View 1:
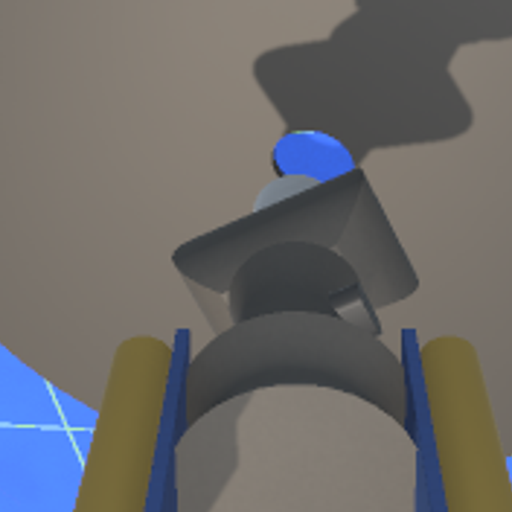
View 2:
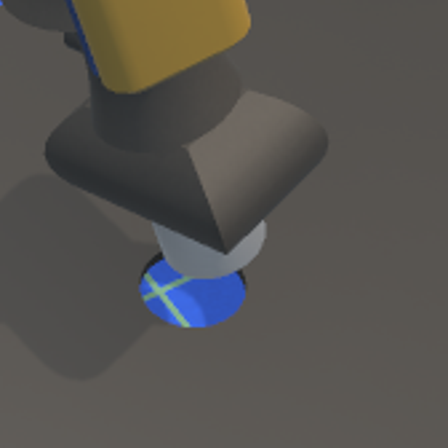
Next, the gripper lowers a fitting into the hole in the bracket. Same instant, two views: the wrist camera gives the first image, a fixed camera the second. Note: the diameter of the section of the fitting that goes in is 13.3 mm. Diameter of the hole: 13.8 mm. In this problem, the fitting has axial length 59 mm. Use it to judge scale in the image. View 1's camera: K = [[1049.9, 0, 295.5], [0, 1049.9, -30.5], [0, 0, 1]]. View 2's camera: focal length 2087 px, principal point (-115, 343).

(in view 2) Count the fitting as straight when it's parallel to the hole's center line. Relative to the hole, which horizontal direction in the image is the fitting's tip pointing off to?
Right
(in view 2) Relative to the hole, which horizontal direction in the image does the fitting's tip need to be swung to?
Left
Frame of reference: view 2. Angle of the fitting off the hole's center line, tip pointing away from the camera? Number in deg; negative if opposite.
-5.2
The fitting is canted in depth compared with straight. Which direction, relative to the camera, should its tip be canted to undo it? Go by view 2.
Away from the camera
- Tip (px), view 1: (295, 210)
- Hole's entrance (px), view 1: (312, 164)
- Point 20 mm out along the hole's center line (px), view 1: (286, 251)
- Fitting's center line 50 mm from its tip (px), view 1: (295, 434)
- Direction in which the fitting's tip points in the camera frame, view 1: [0.00, -0.28, 0.96]
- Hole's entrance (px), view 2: (192, 285)
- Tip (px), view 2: (215, 242)
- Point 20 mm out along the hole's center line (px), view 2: (200, 183)
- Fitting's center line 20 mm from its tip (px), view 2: (175, 126)
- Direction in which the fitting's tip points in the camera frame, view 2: [0.35, 0.66, 0.66]
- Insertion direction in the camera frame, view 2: [0.07, 0.60, 0.80]
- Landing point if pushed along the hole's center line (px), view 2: (211, 285)
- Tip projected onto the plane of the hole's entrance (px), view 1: (307, 174)
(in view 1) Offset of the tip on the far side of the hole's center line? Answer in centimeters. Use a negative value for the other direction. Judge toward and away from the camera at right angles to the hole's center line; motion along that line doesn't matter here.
0.24
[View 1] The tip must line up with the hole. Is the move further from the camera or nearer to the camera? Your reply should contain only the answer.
Nearer
